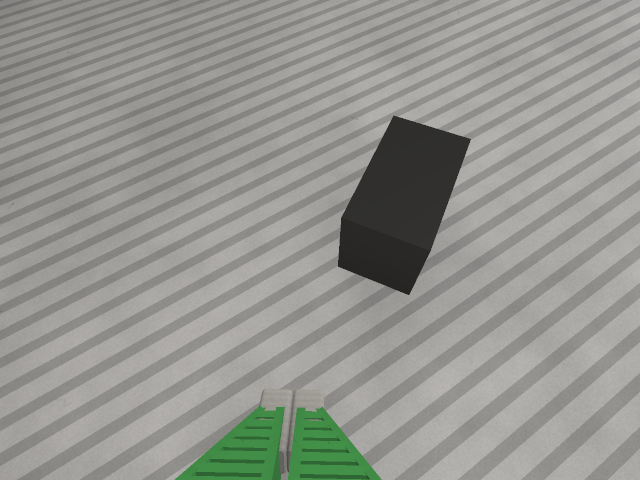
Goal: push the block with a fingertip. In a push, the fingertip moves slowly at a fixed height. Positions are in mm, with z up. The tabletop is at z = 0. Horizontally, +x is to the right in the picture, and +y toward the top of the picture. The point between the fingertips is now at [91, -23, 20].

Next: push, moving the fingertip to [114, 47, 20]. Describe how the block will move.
It slides, and turns clockwise by about 10° (seen from above).

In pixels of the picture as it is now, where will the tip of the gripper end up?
[354, 218]

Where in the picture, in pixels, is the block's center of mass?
[401, 205]

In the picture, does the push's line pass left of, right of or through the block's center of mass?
Left of it

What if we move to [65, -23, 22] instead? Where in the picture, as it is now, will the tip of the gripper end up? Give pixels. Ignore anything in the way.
[211, 399]

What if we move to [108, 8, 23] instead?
[343, 306]
